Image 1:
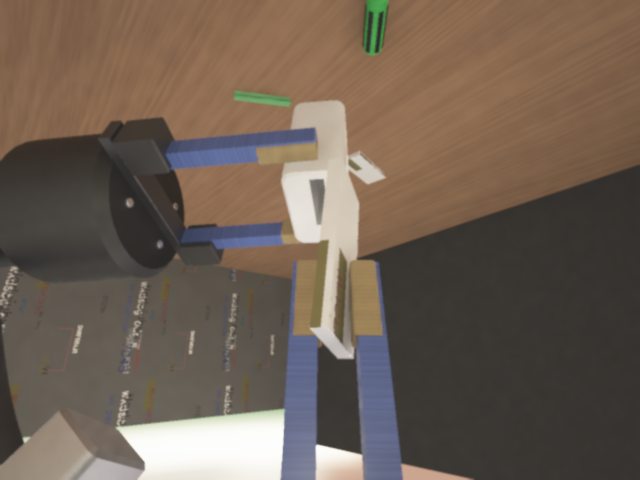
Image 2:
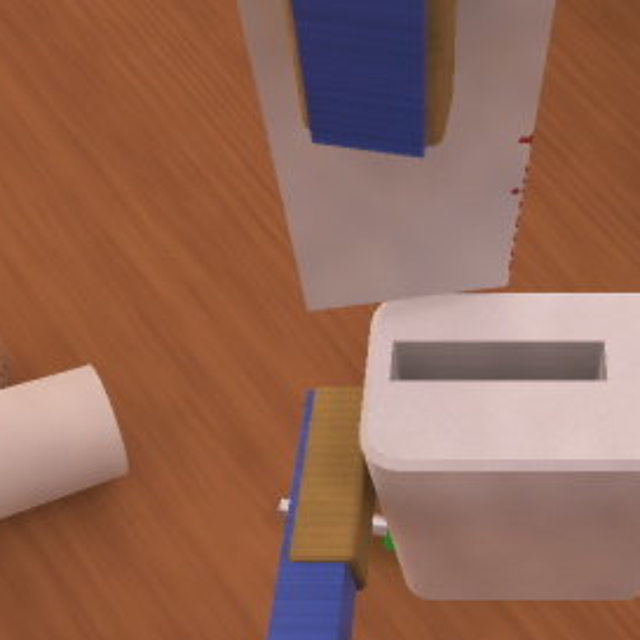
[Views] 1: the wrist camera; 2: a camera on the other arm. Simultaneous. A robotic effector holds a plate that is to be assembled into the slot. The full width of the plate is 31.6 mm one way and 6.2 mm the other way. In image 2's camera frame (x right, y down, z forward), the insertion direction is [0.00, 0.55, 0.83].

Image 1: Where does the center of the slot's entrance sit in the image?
(320, 203)
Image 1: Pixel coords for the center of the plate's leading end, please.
(344, 182)
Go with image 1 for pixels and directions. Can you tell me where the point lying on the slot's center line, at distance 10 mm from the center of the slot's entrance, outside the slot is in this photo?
(319, 217)
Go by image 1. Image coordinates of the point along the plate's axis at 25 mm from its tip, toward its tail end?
(342, 224)
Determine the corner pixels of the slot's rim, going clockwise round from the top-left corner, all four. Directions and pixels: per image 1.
(308, 179), (323, 178), (329, 224), (316, 225)
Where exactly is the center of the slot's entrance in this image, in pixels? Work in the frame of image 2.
(498, 360)
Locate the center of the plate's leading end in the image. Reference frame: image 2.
(406, 282)
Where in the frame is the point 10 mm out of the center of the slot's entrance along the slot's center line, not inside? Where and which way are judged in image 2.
(498, 323)
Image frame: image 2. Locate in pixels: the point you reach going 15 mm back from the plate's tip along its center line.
(405, 224)
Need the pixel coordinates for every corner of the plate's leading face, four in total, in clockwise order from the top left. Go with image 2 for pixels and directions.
(304, 279), (499, 255), (507, 286), (307, 311)
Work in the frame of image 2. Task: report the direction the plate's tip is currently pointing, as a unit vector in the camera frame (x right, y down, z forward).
[-0.09, 0.50, 0.86]
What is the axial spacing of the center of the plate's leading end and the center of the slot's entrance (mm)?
1.7 mm
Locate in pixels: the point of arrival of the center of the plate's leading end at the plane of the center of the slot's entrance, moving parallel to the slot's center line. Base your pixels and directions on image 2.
(407, 289)
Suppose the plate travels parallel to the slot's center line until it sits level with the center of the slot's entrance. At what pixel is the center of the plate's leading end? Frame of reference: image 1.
(344, 180)
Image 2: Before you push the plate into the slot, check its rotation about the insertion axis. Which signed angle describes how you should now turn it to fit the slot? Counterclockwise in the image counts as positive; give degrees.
-12°
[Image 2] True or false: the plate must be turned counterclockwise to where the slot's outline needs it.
False
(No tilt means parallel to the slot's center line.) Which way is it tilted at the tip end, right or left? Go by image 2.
left
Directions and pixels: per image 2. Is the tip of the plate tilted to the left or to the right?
The tip is tilted to the left.
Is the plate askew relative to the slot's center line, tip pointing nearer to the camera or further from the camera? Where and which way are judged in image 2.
further
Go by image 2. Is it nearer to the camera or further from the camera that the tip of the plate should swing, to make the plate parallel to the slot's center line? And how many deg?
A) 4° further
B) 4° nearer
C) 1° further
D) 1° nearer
B
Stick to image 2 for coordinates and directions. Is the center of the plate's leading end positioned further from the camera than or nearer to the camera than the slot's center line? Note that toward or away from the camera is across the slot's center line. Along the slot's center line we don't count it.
further
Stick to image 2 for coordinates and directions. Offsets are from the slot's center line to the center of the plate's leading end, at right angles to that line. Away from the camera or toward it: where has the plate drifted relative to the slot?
Away from it
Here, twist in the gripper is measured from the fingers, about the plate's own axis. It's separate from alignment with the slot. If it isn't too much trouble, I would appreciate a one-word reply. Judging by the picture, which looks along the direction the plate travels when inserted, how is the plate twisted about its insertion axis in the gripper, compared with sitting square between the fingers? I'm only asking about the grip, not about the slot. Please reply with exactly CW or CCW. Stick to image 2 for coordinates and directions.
CCW
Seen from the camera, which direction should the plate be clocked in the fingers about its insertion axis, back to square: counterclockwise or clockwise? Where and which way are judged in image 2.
clockwise
